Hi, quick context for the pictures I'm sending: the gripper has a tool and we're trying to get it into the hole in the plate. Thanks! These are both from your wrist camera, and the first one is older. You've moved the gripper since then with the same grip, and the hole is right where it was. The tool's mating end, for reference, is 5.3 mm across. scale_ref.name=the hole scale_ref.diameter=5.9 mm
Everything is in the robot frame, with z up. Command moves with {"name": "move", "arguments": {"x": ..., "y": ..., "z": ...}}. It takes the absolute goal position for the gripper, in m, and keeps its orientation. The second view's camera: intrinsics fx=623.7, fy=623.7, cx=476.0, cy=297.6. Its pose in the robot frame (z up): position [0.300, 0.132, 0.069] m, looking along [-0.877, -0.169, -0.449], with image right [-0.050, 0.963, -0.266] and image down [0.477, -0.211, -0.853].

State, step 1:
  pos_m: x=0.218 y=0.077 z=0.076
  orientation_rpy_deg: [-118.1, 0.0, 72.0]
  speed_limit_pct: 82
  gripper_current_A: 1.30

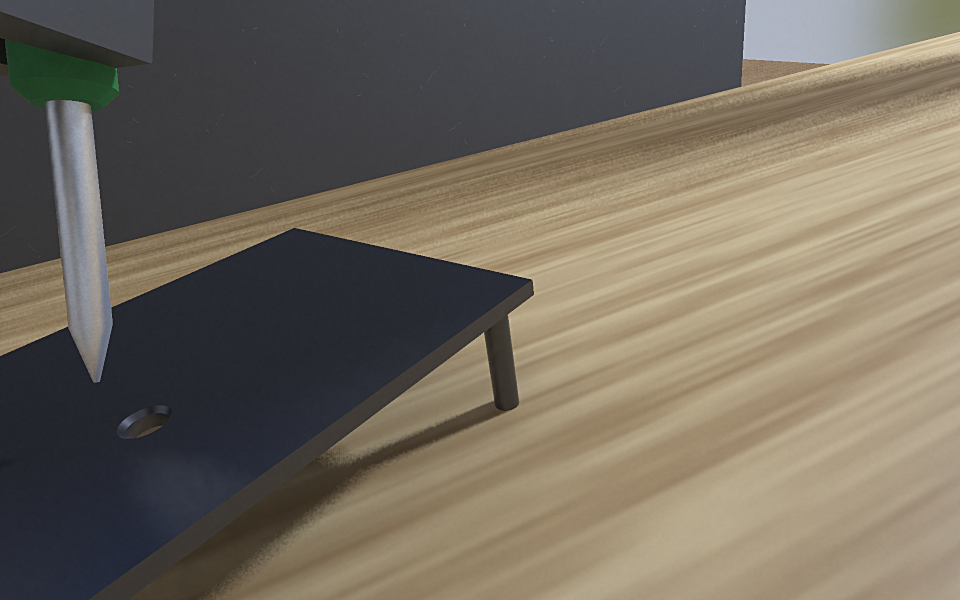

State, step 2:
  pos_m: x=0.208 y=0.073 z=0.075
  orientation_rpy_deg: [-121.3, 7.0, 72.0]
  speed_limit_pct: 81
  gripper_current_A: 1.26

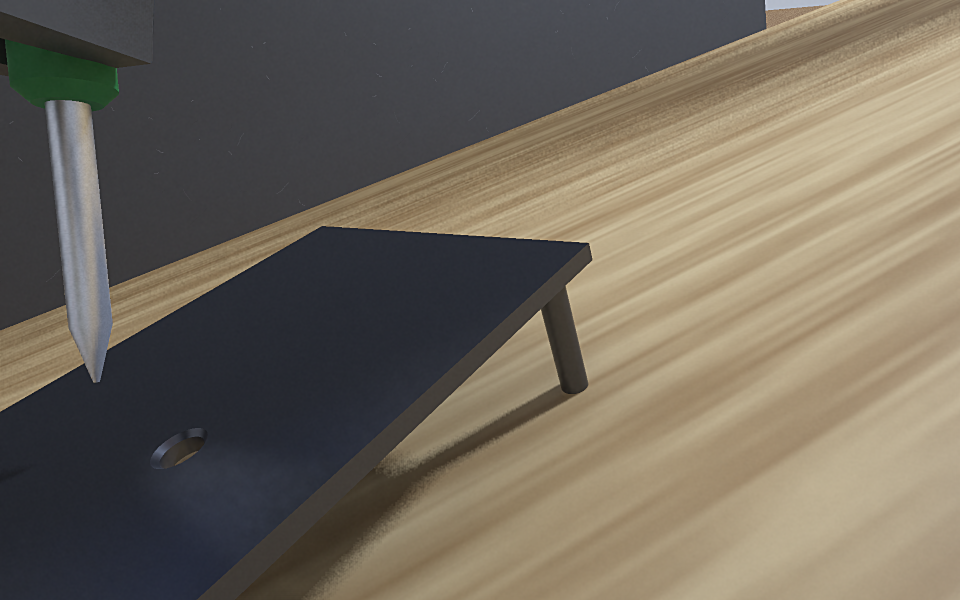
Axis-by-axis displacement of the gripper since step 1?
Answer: x=-0.010 y=-0.004 z=-0.001
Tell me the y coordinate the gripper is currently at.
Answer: 0.073 m
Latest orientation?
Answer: [-121.3, 7.0, 72.0]
